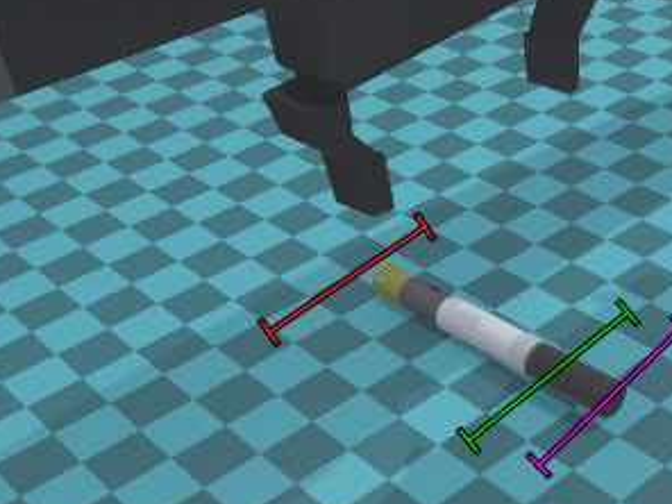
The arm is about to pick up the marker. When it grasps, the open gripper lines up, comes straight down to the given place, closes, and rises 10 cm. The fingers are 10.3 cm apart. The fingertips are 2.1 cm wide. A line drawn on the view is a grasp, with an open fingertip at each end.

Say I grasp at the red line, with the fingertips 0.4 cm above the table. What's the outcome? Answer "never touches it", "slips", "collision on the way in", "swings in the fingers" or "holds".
never touches it
